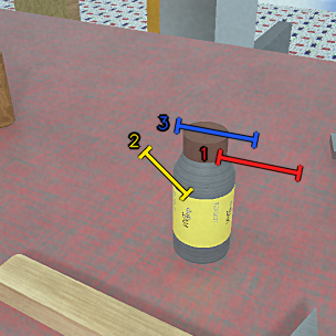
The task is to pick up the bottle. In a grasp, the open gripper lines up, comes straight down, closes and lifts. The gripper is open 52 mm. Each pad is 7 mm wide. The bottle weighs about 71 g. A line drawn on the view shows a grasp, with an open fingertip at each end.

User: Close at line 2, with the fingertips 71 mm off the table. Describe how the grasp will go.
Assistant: The fingers miss it, and close on air.
